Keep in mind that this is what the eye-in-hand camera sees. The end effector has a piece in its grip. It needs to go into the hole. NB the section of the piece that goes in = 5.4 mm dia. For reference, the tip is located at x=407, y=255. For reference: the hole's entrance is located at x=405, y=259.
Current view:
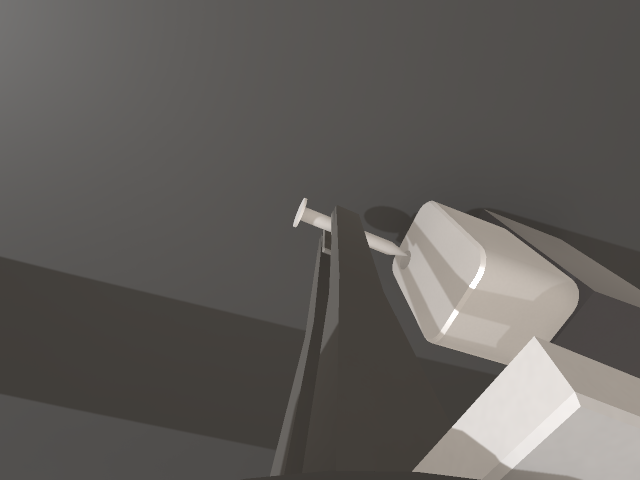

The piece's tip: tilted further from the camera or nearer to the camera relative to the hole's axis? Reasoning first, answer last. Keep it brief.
Tip at x=407, y=255
30 mm back along its center line: x=340, y=228
If it were straight, that would be at x=339, y=232
The difference has a component of 0.7 px further from the camera
At about 0.66 px/mm, that's 0.7 / 0.66 = 1.1 mm
Its back end leans asin(1.1 / 30) = 2° that way, so its tip points nearer to the camera
=> nearer
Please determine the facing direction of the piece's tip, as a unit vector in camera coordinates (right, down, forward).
[0.92, 0.36, 0.18]
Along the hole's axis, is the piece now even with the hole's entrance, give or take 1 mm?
yes
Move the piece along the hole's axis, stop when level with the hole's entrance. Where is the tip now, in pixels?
x=407, y=255
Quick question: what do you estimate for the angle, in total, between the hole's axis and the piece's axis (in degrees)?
3°
